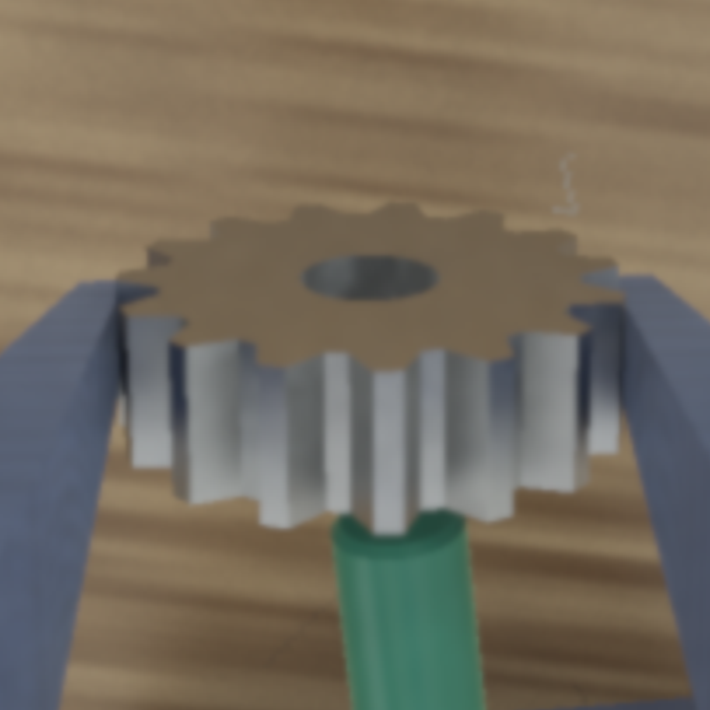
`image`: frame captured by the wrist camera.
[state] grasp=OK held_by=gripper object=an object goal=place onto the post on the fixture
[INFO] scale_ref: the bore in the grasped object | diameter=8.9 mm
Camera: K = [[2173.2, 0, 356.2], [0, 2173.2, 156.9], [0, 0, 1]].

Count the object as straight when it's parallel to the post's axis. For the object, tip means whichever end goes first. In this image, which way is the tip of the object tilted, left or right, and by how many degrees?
Left, 6 degrees
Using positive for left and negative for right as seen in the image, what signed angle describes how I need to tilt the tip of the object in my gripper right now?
-6°
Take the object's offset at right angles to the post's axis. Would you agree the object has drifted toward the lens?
No
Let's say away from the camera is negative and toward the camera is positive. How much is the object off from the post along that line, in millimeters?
-6.9 mm
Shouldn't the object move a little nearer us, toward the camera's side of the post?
Yes
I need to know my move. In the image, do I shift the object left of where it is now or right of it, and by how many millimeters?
Right of it, 1.0 mm
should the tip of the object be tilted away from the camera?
yes
